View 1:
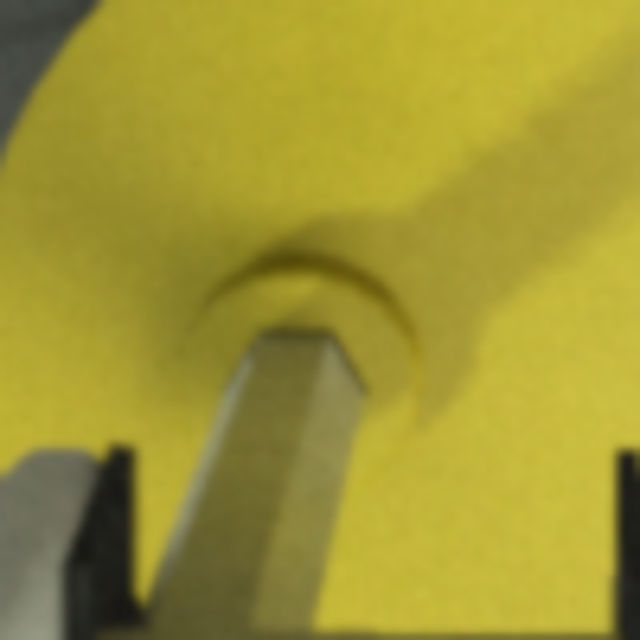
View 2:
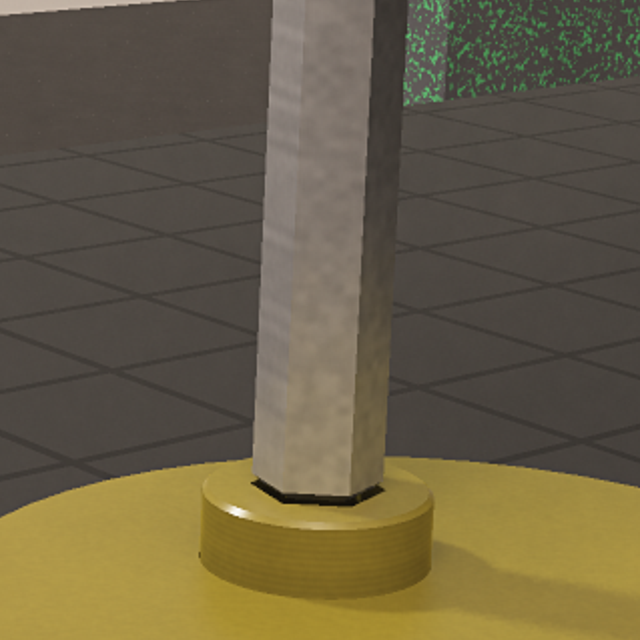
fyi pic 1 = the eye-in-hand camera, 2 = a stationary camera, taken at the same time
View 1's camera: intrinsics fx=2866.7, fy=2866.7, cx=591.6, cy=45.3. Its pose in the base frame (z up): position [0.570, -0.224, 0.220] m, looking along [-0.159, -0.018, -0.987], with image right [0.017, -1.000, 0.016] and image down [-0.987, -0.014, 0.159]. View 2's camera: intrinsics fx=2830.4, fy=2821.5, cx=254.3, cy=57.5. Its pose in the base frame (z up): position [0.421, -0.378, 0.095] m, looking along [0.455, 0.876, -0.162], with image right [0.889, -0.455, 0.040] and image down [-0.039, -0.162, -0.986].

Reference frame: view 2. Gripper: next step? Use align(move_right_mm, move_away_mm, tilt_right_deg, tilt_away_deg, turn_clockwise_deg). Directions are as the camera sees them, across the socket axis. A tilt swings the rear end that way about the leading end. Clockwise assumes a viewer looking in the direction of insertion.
align(0.1, 0.0, 0, 0, 0)
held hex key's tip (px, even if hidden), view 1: [295, 392]
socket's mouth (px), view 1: [296, 391]
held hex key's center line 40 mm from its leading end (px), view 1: [232, 598]
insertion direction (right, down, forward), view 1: [-0.02, -0.16, 0.99]
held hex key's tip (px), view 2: [317, 484]
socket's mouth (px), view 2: [318, 486]
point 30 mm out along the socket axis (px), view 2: [336, 74]
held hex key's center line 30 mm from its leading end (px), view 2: [337, 71]
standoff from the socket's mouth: 0.2 mm
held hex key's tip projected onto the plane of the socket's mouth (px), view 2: [317, 486]
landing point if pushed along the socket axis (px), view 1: [295, 392]
